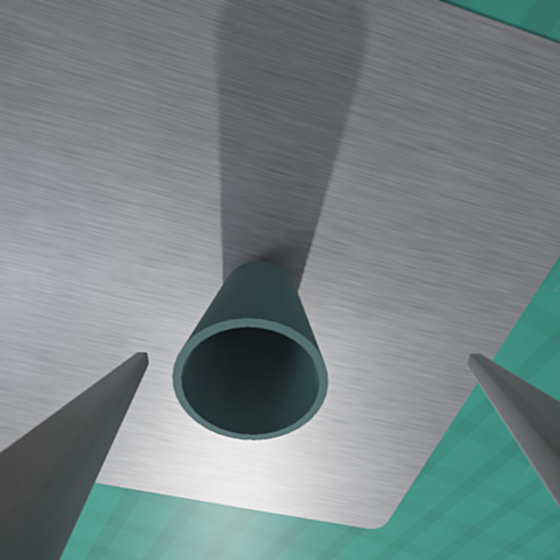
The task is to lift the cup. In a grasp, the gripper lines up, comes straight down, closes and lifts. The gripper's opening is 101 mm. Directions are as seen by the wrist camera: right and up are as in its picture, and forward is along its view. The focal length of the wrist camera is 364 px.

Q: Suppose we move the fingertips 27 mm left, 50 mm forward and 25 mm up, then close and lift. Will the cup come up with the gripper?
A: No.

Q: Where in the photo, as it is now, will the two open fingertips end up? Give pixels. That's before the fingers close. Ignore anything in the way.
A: (129, 279) and (353, 280)

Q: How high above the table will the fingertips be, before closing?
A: 39 mm
